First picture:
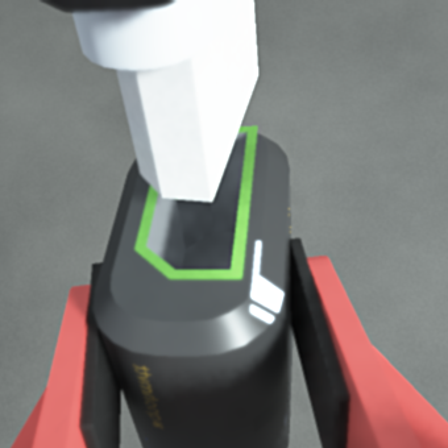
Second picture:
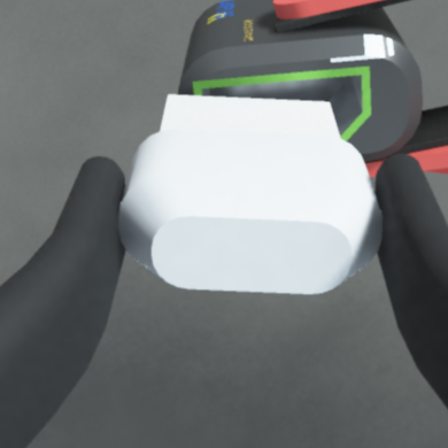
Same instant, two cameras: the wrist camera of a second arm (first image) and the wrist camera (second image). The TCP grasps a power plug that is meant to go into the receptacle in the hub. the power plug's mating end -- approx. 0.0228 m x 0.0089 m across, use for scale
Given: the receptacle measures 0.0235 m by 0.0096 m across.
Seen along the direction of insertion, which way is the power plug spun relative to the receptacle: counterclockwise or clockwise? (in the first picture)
It's spun clockwise.
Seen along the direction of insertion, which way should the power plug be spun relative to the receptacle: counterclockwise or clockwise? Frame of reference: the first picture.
It should be spun counterclockwise.
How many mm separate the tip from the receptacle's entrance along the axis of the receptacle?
5 mm
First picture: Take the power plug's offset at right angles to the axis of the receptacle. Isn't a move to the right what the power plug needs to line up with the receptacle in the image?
No
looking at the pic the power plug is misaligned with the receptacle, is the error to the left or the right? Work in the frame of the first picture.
to the right
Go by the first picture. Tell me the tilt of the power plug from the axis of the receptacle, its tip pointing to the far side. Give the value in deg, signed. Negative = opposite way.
1
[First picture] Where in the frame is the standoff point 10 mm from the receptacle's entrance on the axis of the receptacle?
(186, 121)
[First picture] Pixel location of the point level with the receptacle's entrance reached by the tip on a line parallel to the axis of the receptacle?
(203, 165)
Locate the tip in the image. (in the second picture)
(247, 127)
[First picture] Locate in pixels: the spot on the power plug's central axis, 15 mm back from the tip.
(180, 5)
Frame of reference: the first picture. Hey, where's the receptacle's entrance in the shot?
(198, 196)
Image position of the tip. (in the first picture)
(198, 132)
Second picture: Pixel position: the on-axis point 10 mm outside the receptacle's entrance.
(286, 137)
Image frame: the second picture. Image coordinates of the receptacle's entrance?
(283, 112)
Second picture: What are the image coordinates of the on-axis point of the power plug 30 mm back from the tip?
(250, 226)
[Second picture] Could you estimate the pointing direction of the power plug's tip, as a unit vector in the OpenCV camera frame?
[0.00, -0.40, 0.92]
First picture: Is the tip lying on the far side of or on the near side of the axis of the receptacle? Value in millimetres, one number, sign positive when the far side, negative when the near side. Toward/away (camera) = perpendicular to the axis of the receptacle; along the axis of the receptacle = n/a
5
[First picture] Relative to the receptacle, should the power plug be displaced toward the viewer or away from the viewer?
Toward the viewer
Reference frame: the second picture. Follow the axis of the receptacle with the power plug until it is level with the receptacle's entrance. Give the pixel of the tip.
(247, 115)
